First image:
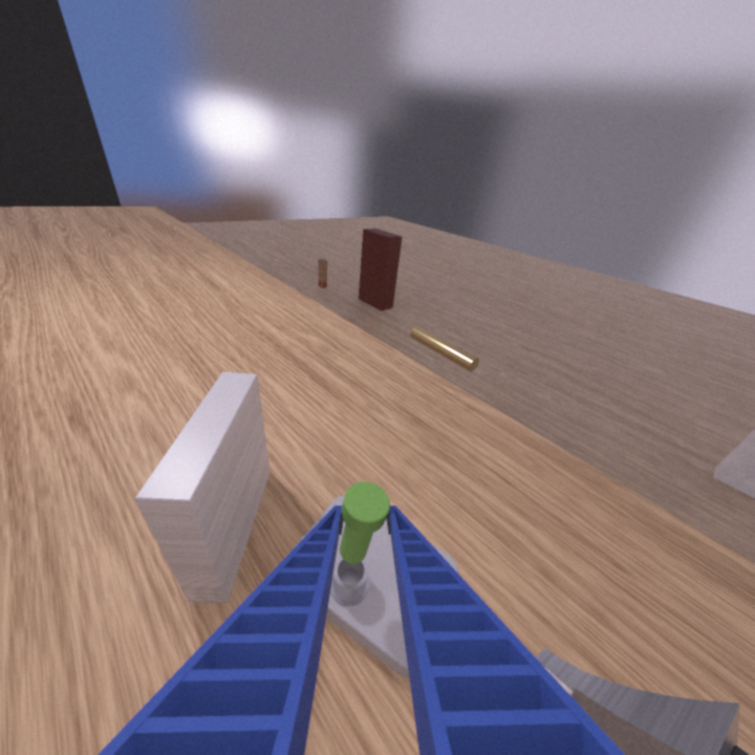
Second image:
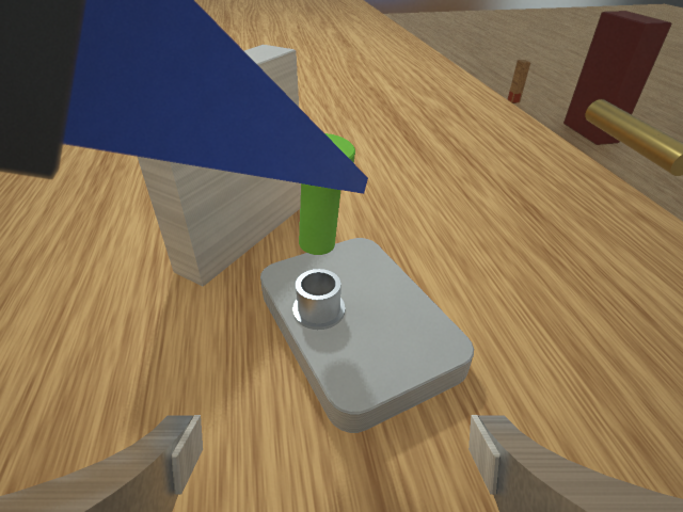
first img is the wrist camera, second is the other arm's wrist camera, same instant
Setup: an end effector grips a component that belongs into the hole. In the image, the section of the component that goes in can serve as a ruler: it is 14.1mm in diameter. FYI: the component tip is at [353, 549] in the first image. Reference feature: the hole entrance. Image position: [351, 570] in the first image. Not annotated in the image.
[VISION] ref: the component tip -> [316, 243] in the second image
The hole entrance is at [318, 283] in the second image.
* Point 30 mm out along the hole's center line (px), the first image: [354, 540]
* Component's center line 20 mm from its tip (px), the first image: [359, 527]
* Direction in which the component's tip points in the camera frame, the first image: [-0.19, 0.82, 0.54]
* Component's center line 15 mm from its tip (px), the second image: [319, 211]
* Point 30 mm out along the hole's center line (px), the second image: [316, 224]
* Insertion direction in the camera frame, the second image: [0.00, 0.77, 0.63]
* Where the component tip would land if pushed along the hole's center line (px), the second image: [318, 283]
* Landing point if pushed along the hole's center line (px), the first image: [351, 570]

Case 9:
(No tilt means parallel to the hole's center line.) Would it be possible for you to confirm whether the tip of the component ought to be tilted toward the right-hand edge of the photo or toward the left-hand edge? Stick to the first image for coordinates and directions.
It ought to be tilted toward the right-hand edge.
